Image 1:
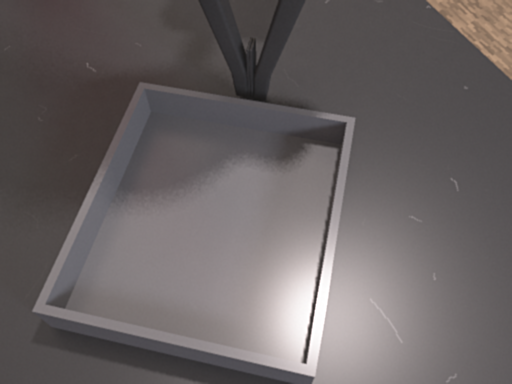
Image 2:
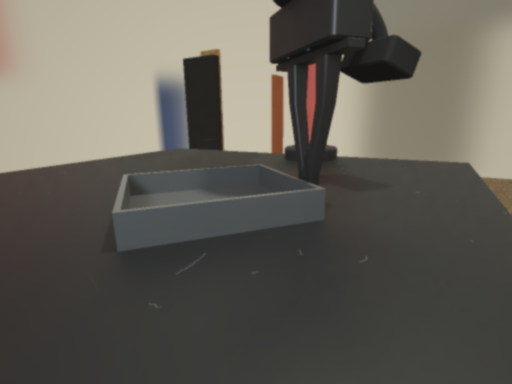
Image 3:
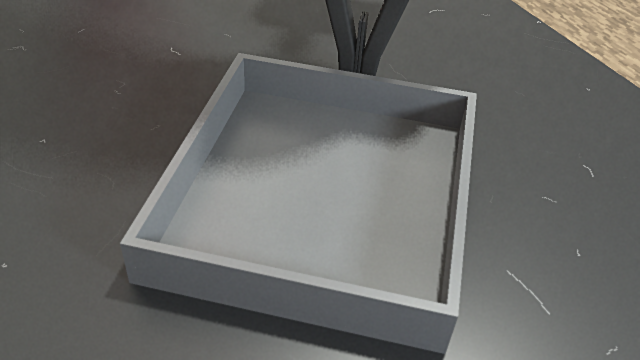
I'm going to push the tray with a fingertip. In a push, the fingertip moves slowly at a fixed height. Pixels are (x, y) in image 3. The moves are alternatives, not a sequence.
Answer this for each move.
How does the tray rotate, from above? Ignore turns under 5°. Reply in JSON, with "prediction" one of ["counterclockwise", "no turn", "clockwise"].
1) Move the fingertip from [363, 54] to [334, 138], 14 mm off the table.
{"prediction": "no turn"}
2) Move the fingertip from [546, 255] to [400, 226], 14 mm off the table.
{"prediction": "clockwise"}
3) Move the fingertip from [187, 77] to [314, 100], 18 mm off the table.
{"prediction": "clockwise"}
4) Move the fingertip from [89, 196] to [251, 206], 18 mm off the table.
{"prediction": "counterclockwise"}
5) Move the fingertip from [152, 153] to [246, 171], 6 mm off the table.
{"prediction": "no turn"}
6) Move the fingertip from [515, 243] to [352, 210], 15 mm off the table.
{"prediction": "clockwise"}
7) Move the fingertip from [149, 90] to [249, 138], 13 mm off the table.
{"prediction": "no turn"}
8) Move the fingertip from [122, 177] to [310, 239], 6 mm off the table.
{"prediction": "counterclockwise"}
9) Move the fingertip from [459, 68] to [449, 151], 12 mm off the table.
{"prediction": "clockwise"}
